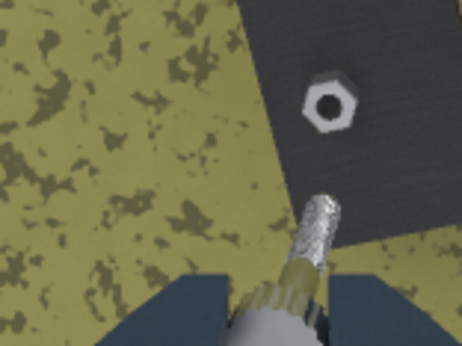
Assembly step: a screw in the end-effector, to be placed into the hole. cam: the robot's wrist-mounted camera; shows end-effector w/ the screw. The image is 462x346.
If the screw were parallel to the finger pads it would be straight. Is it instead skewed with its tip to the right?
yes
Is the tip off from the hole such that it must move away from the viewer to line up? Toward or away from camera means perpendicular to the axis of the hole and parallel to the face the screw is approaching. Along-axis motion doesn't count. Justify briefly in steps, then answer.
Tip at [323, 209], hole at [329, 107]
Gap along the axis ≈ 74.7 mm
Pushed straight in, it lands at [350, 84]
Its miss has a component of 27.8 px toward the viewer
Scale that way ≈ 4.1 px/mm
Offset = 27.8 / 4.1 = 6.8 mm
=> yes
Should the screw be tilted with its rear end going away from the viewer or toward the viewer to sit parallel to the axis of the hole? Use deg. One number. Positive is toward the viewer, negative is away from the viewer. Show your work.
If it were straight, the screw would be seen about 23° from end-on
It's seen about 31° from end-on
Its rear end leans 31 - 23 = 8° away from the viewer, so its tip points toward the viewer
=> 8
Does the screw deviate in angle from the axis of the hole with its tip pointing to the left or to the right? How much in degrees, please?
right, 3 deg
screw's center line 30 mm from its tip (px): [286, 317]
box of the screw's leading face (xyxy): [307, 193, 340, 225]
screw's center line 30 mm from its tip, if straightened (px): [305, 293]
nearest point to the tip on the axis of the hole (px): [293, 240]
